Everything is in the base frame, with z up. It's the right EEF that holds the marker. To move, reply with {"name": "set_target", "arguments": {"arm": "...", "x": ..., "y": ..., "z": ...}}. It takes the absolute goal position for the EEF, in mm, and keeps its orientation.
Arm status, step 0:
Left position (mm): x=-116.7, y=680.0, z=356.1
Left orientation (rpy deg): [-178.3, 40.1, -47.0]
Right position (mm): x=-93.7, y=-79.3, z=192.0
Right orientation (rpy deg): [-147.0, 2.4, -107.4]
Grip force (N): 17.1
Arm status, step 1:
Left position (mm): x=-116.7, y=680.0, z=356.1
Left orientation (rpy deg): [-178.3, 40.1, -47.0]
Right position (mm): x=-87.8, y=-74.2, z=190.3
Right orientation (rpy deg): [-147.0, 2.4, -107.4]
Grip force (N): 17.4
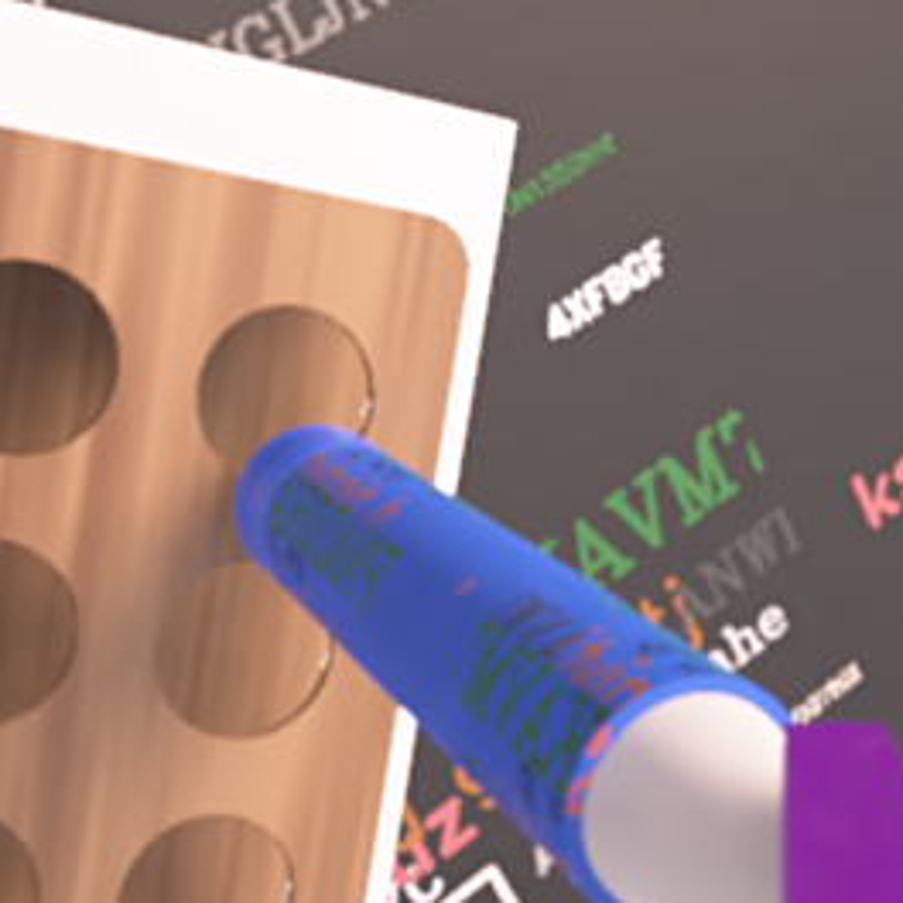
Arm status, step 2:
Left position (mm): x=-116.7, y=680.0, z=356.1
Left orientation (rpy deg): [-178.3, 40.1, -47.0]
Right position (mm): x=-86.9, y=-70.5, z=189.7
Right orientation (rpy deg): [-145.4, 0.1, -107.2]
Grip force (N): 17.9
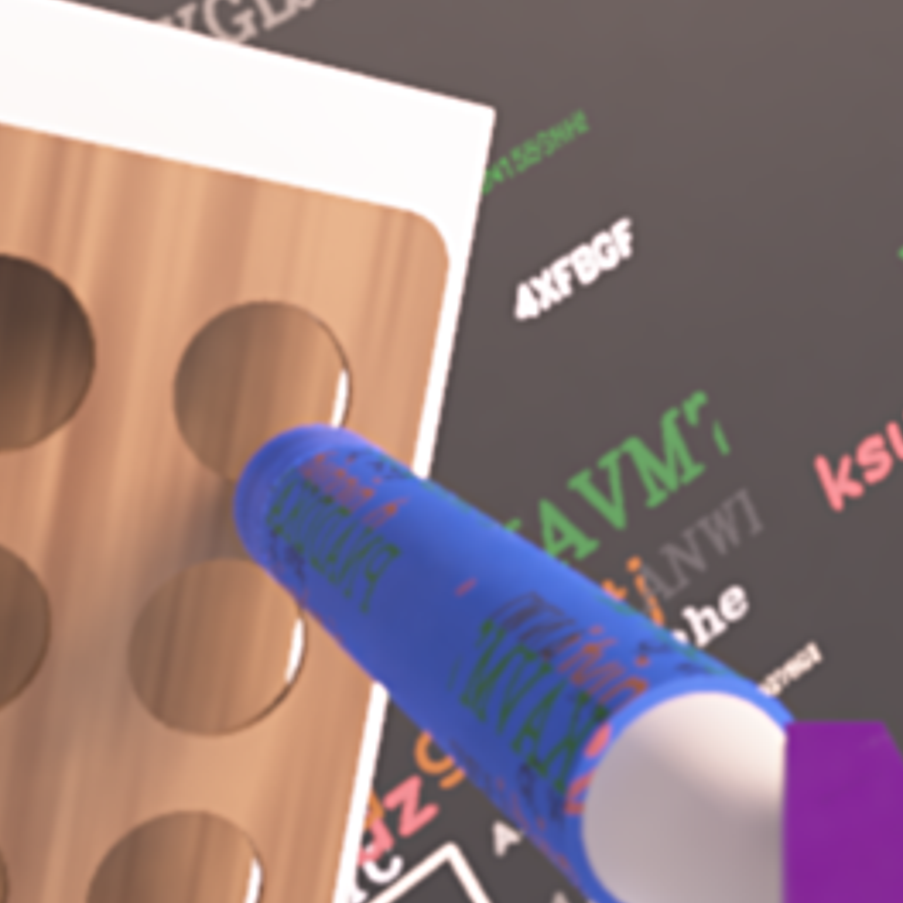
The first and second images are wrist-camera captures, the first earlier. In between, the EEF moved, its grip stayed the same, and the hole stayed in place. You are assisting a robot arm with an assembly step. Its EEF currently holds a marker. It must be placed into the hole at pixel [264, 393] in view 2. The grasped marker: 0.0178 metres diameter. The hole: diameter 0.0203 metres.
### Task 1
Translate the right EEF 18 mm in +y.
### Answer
{"name": "set_target", "arguments": {"arm": "right", "x": -86.9, "y": -52.5, "z": 189.7}}
